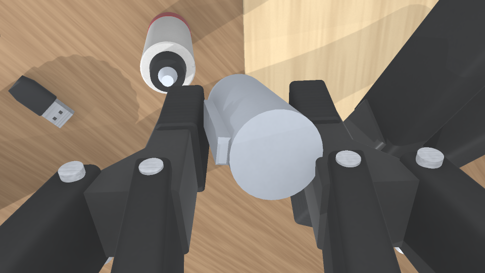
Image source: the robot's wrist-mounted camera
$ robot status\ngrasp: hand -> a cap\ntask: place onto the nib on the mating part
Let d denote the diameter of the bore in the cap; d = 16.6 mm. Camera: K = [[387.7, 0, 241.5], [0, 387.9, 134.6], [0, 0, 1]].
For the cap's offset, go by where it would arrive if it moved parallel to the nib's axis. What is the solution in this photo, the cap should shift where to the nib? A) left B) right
A
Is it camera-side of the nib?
Yes.
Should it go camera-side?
No.
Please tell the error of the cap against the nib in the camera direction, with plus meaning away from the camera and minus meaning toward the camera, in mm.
-3 mm
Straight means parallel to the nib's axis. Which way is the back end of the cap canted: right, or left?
It's canted right.
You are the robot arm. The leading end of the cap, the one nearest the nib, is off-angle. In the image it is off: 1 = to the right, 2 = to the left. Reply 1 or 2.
2
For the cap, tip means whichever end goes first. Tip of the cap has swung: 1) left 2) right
1
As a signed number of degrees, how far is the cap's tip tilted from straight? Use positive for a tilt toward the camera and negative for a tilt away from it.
-11°
